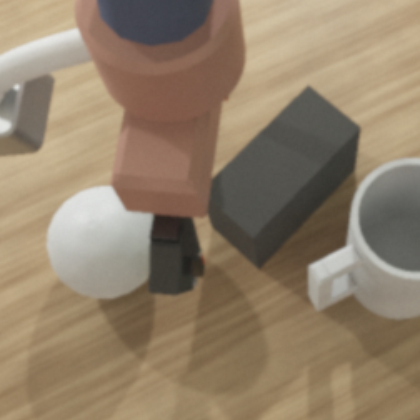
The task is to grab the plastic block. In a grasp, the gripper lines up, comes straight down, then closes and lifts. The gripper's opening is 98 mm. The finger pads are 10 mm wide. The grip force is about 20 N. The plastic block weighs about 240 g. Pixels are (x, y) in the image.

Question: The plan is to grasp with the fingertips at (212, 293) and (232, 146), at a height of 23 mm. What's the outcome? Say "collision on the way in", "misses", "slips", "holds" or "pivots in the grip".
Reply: slips
